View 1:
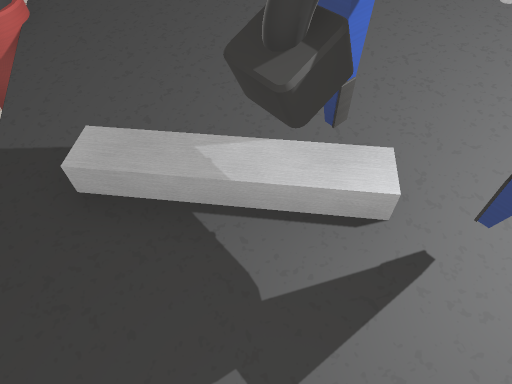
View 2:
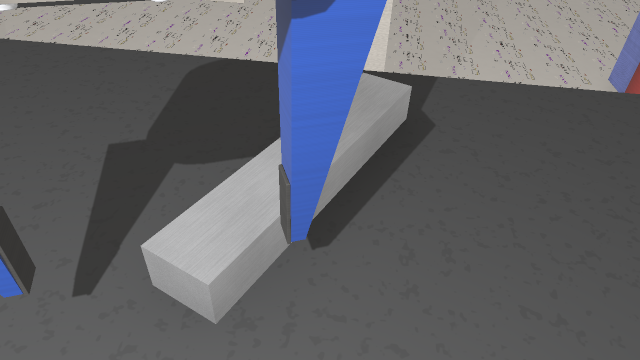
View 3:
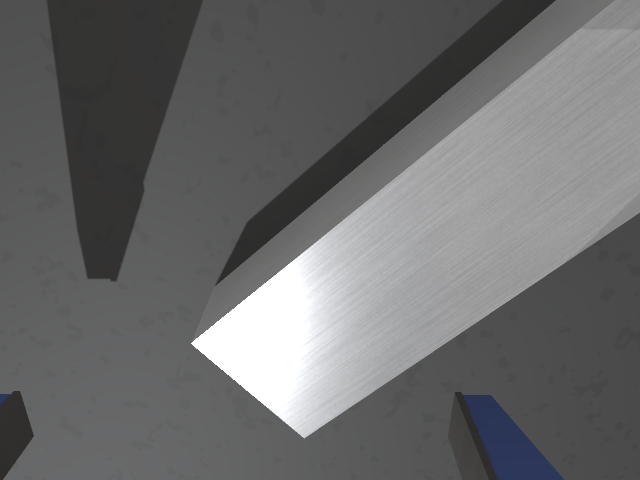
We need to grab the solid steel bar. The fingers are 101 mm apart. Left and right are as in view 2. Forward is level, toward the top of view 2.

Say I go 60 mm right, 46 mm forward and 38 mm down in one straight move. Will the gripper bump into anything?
Yes
